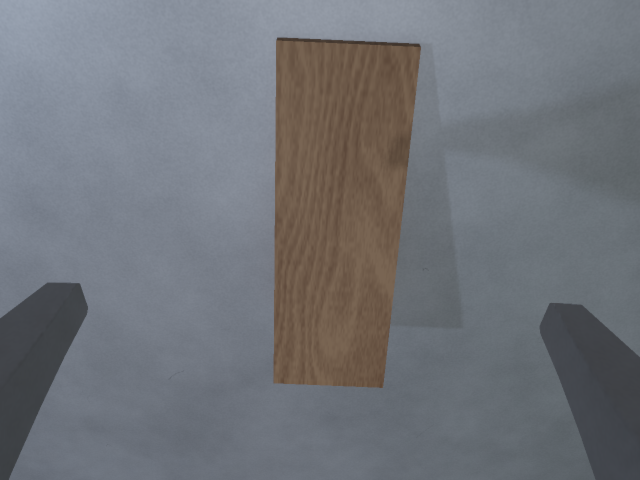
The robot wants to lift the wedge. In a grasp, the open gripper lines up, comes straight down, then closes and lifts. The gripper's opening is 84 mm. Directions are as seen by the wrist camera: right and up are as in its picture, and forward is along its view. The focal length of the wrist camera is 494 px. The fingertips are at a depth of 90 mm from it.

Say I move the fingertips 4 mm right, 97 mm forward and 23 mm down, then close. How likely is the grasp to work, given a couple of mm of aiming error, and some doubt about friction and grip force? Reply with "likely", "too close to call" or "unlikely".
likely

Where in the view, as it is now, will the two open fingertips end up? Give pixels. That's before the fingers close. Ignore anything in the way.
(216, 326) and (438, 335)

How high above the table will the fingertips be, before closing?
5 mm
